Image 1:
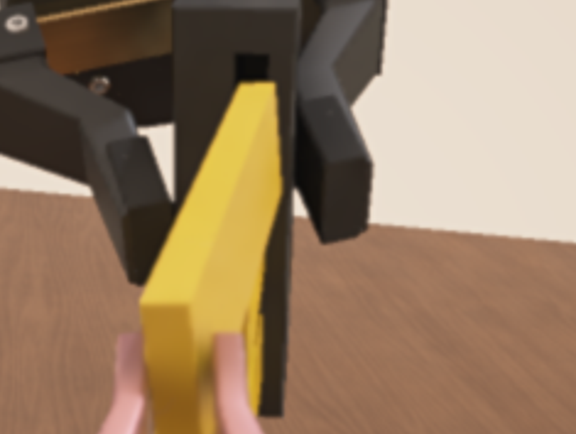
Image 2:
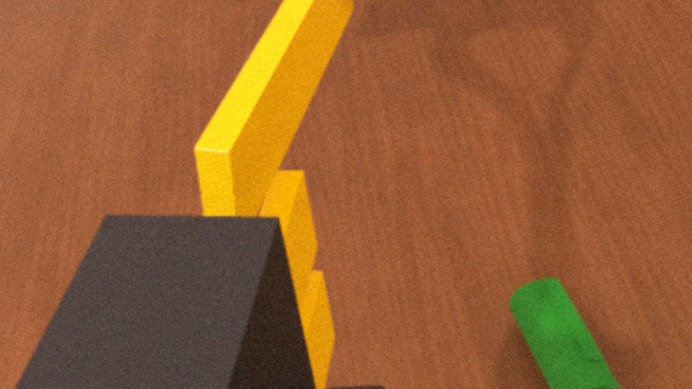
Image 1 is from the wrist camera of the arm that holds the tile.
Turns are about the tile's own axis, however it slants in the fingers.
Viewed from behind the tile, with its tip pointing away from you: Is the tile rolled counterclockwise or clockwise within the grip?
counterclockwise
